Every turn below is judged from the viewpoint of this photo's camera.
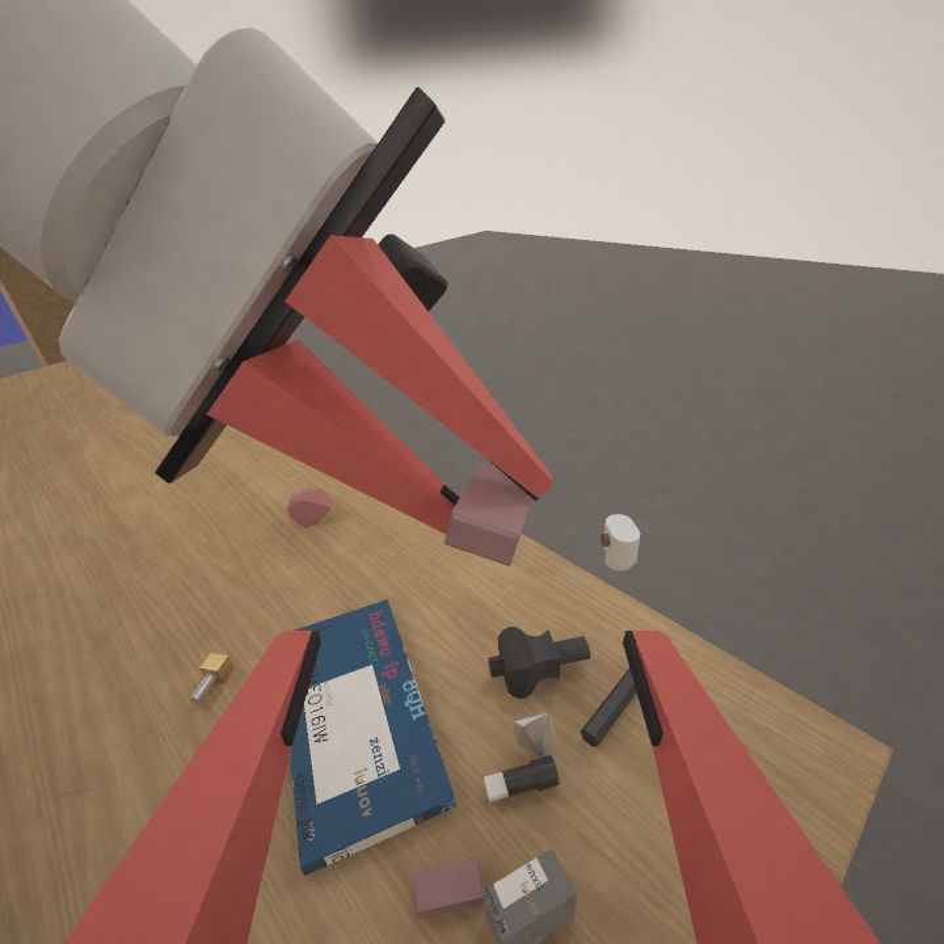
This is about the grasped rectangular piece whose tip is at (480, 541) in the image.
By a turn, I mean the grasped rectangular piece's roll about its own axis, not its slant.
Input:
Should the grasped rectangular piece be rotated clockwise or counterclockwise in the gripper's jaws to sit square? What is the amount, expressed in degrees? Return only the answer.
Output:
28° clockwise
